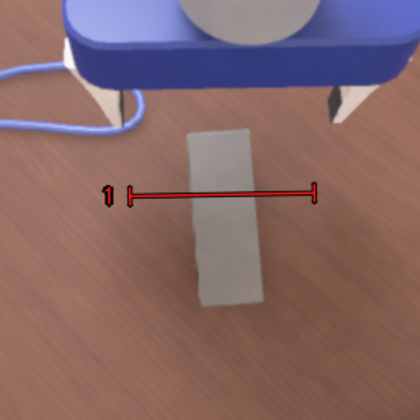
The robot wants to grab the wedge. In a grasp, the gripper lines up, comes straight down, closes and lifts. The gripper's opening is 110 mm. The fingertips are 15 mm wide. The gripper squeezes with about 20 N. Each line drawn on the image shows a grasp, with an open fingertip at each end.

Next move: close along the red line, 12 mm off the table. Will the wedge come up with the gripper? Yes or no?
Yes
